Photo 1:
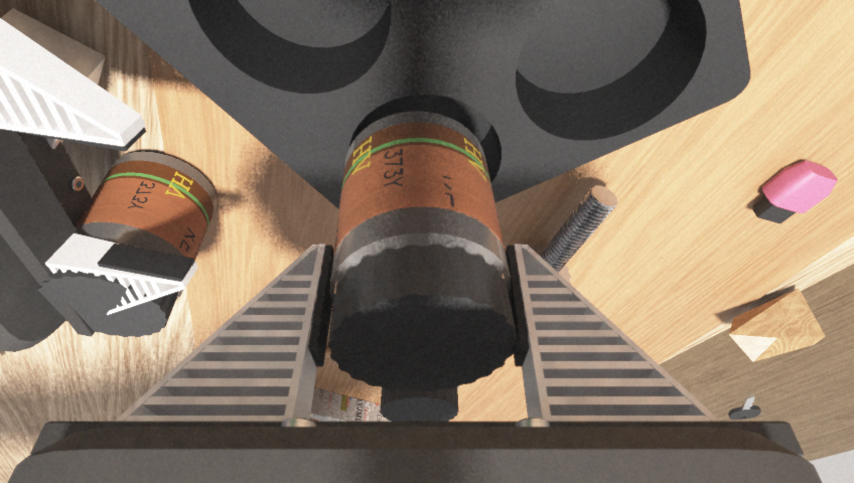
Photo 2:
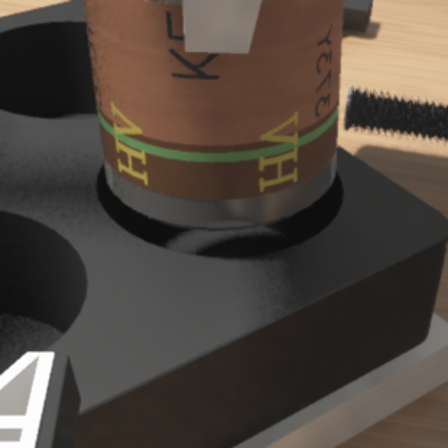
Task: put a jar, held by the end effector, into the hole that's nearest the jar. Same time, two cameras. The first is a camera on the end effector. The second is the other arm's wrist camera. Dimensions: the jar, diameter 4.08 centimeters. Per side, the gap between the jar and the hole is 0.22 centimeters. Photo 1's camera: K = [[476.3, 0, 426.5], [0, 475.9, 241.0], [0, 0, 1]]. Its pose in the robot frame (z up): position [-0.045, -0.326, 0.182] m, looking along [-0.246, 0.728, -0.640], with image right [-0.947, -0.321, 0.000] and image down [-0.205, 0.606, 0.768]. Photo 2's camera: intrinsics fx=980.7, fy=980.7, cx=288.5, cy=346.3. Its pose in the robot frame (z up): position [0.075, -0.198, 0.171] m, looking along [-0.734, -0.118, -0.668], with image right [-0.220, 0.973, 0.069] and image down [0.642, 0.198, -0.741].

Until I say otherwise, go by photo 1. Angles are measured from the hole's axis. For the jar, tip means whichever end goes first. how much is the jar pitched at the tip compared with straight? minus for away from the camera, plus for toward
-3.3°
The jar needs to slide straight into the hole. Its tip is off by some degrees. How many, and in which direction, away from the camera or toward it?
3.3 degrees, away from the camera.
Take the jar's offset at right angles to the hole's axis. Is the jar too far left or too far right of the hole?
left
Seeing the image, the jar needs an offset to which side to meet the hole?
The right
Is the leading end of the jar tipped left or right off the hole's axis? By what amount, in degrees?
left, 2.4 degrees
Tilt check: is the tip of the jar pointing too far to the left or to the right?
left
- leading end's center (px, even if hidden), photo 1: [415, 168]
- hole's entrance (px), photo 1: [425, 160]
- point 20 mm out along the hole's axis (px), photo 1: [425, 209]
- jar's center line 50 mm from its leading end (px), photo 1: [421, 310]
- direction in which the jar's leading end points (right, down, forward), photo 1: [-0.04, -0.73, 0.68]
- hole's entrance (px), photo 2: [221, 183]
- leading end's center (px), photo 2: [221, 174]
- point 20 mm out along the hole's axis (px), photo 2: [223, 83]
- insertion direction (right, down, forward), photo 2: [-0.07, 0.74, 0.67]
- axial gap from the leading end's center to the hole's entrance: 3.6 mm
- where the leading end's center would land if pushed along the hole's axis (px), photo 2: [221, 191]
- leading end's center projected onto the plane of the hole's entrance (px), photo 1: [415, 160]
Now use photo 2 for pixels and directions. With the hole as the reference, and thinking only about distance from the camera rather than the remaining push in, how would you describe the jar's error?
Closer to the camera than the target
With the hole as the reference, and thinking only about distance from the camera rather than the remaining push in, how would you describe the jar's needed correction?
Further from the camera
